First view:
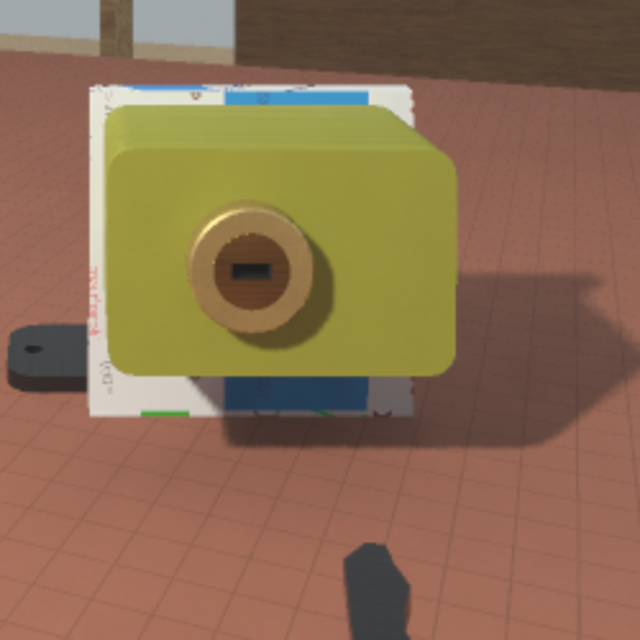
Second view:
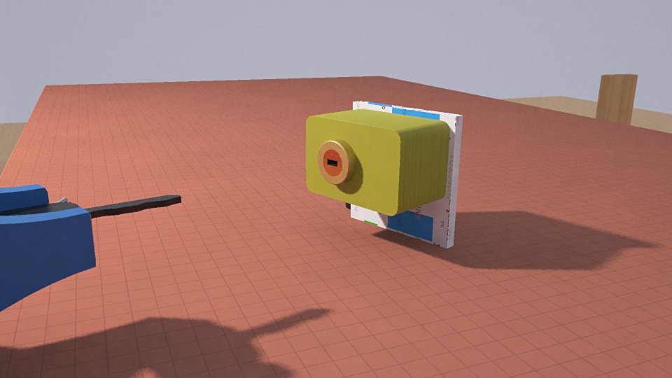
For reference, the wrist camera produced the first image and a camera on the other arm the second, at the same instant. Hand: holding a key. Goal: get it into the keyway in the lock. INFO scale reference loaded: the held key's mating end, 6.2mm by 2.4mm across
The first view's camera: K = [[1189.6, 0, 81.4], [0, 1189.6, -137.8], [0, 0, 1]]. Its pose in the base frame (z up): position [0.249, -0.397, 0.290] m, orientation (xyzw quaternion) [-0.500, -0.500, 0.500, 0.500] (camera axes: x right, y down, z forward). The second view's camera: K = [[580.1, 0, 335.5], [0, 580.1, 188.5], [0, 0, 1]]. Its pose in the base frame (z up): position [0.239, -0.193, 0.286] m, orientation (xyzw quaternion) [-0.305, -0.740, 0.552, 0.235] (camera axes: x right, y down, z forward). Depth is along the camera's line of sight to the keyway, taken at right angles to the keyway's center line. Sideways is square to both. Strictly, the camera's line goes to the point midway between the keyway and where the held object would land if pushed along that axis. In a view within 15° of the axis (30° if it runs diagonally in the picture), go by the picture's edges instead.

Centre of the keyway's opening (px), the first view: (251, 271)
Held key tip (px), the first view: (375, 556)
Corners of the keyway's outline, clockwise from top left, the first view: (231, 263), (272, 263), (272, 280), (231, 280)
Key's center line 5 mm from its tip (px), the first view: (380, 588)
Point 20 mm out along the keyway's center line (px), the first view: (272, 320)
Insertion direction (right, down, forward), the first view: [0.00, 0.00, 1.00]
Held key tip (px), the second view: (180, 198)
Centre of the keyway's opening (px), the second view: (332, 162)
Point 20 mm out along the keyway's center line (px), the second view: (298, 170)
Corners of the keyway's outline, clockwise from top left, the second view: (327, 158), (337, 161), (337, 167), (327, 164)
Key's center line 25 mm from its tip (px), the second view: (107, 211)
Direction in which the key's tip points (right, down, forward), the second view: [0.80, -0.15, 0.57]
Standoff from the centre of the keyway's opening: 76 mm
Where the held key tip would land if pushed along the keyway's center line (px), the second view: (333, 163)
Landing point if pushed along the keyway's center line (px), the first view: (255, 273)
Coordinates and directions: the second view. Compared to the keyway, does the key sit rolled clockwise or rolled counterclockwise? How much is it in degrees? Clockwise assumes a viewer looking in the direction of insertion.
0°
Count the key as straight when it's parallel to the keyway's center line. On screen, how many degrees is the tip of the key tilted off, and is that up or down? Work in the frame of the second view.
3°, down
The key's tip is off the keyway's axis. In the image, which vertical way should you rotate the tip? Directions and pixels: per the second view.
Up
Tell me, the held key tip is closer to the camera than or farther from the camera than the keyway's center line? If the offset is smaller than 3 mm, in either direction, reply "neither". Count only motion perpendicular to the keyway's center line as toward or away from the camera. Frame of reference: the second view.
neither
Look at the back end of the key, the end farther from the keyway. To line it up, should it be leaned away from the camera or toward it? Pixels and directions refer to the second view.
Toward it
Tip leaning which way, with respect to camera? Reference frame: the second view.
Toward the camera.
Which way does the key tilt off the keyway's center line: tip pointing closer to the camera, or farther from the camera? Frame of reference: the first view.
Farther
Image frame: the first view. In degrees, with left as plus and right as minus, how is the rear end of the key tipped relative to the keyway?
+8°
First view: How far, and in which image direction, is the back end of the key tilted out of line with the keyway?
8° to the left
